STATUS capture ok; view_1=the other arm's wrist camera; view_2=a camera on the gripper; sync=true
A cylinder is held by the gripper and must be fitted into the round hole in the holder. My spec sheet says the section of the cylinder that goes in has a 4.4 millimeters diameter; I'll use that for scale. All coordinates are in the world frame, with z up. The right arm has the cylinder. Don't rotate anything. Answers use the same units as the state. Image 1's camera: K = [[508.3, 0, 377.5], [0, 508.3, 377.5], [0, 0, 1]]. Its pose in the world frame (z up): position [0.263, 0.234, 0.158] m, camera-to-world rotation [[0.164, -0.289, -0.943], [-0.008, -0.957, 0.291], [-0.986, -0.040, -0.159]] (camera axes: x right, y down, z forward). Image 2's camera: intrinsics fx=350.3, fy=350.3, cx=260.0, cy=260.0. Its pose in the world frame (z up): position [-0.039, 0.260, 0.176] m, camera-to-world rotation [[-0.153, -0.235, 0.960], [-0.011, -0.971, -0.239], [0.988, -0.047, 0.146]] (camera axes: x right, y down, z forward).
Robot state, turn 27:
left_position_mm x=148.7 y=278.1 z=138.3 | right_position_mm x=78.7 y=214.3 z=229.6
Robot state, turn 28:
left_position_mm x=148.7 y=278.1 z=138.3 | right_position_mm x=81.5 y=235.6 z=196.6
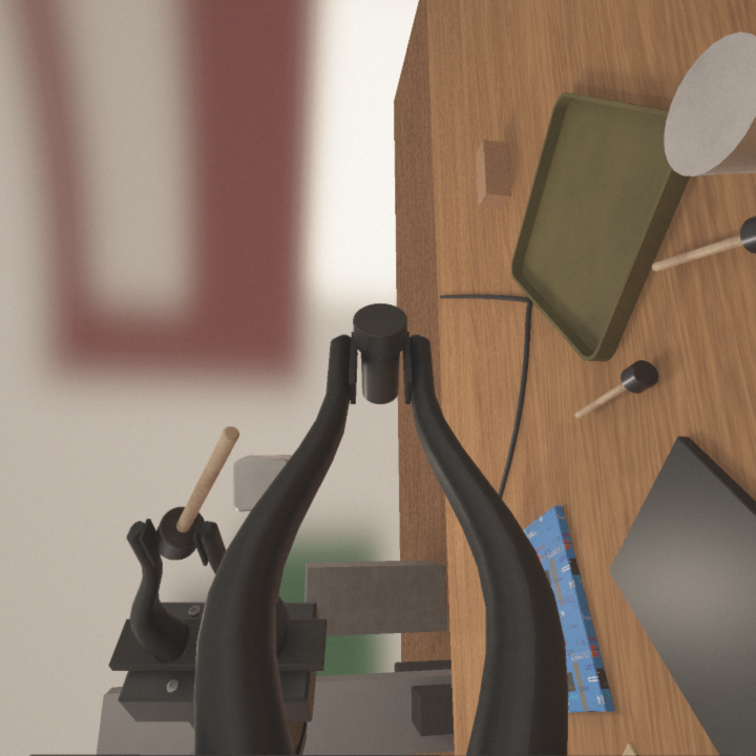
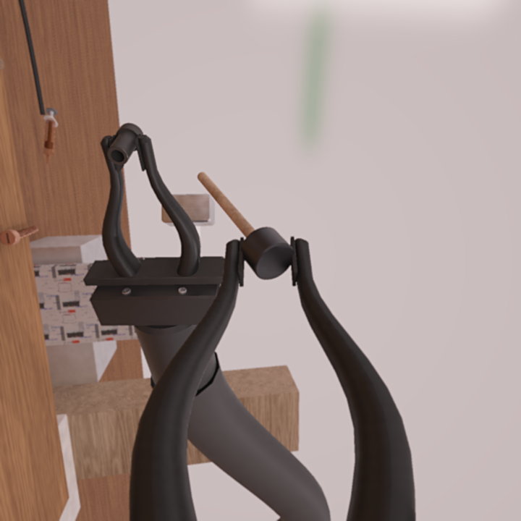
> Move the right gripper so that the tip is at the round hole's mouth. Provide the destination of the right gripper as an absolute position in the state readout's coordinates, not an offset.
x=92.5 y=245.0 z=158.7
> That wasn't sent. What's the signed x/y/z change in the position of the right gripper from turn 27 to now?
x=2.8 y=21.3 z=-33.0
